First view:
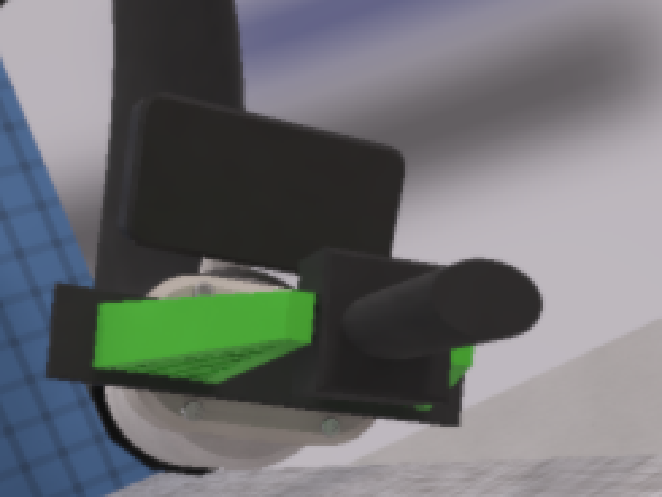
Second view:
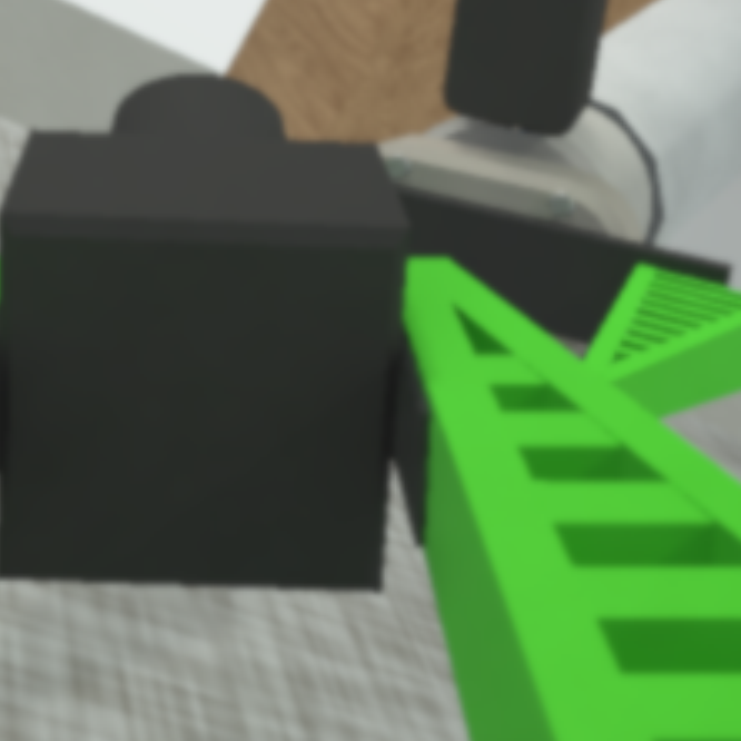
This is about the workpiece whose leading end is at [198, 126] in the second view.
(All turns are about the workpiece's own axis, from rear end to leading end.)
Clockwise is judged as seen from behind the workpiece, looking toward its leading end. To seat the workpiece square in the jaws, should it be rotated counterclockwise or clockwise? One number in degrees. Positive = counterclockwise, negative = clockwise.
1.9
